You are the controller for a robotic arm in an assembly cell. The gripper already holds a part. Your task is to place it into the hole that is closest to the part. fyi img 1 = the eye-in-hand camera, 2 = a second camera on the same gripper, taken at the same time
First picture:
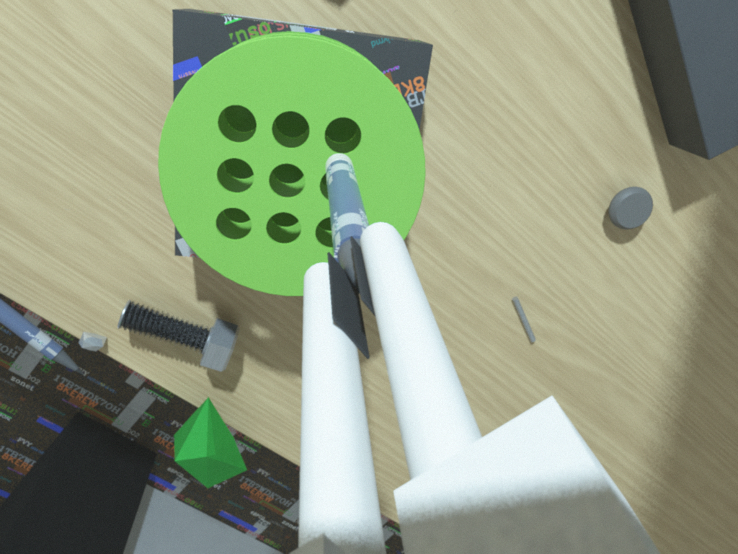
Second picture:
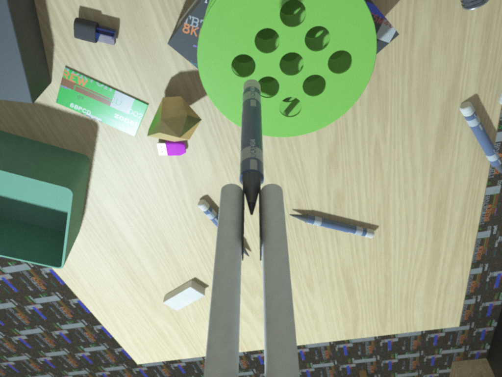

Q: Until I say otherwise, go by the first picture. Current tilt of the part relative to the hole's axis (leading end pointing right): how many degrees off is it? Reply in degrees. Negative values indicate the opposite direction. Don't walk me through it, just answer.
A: 0
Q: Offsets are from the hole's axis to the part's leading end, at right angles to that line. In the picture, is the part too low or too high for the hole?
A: It's too low in the picture.
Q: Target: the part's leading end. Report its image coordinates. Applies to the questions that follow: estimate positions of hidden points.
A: (339, 166)
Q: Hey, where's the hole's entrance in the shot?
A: (343, 136)
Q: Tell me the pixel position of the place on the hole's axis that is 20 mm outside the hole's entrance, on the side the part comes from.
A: (345, 145)
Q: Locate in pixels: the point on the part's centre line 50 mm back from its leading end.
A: (346, 206)
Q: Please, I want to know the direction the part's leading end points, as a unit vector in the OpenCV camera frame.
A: [-0.09, -0.42, 0.90]
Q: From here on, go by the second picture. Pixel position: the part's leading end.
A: (251, 86)
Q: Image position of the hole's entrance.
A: (243, 66)
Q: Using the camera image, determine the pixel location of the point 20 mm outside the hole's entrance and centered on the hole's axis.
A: (242, 78)
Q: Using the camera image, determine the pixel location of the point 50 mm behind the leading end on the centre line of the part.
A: (251, 130)
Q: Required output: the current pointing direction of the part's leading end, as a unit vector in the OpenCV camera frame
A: [0.00, -0.64, 0.76]
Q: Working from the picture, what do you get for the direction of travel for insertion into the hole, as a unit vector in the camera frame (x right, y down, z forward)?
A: [0.00, -0.64, 0.76]
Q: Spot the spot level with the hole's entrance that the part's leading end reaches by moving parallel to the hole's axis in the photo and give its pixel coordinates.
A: (251, 63)
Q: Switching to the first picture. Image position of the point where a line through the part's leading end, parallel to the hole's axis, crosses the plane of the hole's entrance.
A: (335, 146)
